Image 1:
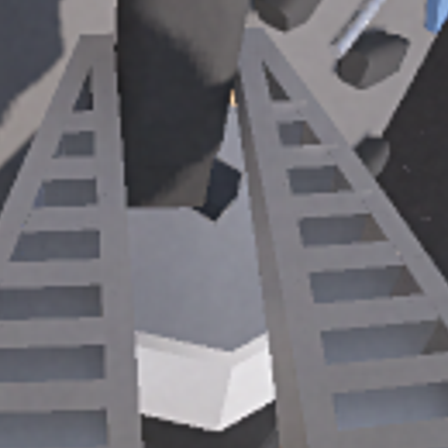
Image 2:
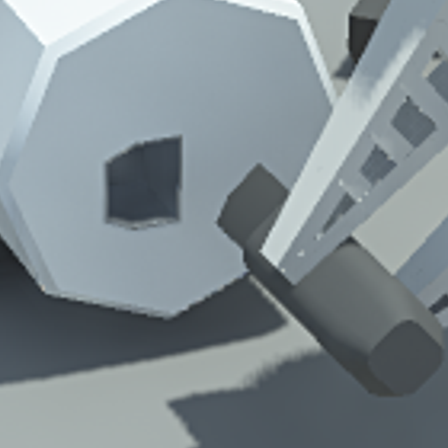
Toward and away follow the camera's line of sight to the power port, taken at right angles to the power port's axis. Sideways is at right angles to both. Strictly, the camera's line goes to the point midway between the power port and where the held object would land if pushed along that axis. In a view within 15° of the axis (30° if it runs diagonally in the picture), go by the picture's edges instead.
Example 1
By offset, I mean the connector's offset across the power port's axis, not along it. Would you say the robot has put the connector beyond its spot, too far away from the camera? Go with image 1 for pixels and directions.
No

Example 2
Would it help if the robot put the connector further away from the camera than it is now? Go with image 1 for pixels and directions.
Yes

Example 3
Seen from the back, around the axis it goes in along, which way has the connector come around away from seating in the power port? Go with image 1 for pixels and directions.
Counterclockwise

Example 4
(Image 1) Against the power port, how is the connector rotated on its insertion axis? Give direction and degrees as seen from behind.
Anticlockwise 41°

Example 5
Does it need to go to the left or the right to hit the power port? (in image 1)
right

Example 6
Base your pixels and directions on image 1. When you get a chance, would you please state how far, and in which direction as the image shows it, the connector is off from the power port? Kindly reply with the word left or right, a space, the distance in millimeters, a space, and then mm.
left 7 mm

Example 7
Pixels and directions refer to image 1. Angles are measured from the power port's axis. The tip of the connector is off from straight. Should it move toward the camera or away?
toward

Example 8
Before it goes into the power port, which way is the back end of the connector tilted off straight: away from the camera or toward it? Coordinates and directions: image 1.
The back end is tilted 2° toward the camera.

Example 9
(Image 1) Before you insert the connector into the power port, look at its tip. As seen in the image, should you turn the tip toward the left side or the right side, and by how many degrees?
The right side, 3 degrees

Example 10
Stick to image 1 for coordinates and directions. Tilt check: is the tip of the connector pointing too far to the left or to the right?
left
